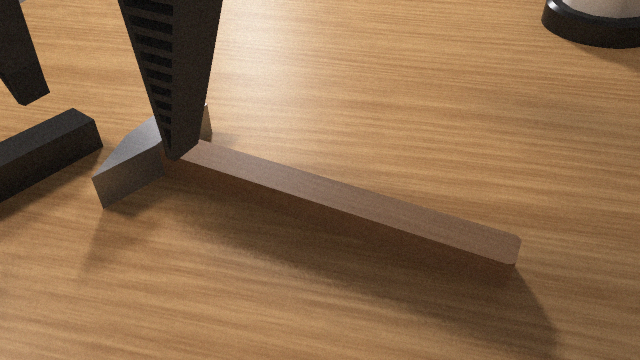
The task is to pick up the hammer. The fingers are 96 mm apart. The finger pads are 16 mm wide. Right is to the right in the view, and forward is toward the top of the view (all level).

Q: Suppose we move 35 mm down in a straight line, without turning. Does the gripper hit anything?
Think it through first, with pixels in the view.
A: Path of the gripper's tip: (103, 122) to (121, 177)
Height above the table: 40 mm to 5 mm
After 22 mm, a finger hits the L-shaped piece at (40, 140).
Answer: Yes.
